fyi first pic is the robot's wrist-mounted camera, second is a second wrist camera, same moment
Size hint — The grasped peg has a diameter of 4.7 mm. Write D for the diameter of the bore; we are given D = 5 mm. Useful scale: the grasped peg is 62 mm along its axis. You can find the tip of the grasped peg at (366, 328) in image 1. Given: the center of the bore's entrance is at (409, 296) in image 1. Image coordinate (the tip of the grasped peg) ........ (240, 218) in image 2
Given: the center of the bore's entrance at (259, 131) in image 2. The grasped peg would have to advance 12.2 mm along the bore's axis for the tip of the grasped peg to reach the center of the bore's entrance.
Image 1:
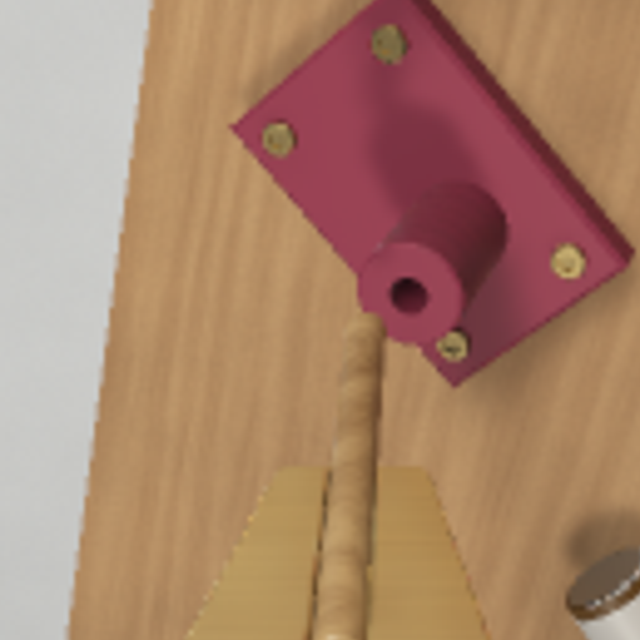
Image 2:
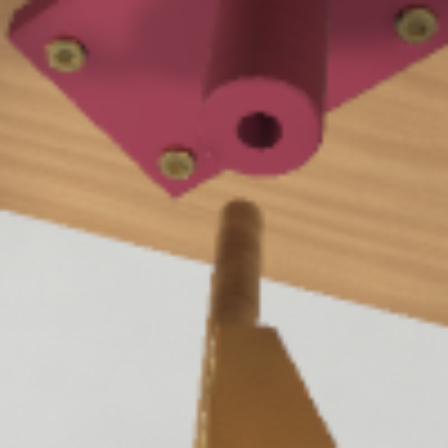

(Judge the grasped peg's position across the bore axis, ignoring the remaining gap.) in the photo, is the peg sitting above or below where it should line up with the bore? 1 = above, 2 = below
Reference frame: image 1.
1
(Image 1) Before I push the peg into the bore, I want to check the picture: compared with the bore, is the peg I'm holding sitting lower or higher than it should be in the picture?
higher
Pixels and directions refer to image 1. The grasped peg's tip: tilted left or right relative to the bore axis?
Left
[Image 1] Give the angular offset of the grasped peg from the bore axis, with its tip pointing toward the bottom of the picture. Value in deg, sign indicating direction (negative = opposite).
-1
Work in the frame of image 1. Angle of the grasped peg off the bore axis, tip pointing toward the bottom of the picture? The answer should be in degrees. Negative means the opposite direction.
-1
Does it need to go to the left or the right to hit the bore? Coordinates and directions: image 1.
right
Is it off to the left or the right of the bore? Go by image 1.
left
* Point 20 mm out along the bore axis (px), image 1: (357, 366)
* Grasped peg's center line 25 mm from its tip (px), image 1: (356, 436)
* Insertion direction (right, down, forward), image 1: [0.28, -0.45, 0.85]
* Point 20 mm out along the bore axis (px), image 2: (245, 262)
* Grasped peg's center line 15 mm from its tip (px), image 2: (235, 290)
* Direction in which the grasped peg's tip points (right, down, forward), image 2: [0.07, -0.53, 0.85]
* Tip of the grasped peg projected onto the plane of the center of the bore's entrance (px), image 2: (249, 140)
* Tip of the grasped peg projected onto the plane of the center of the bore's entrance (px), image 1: (397, 287)
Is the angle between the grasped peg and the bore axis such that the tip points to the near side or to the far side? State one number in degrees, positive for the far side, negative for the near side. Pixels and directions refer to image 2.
16
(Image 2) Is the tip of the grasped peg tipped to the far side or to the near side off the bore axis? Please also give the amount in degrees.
16° to the far side
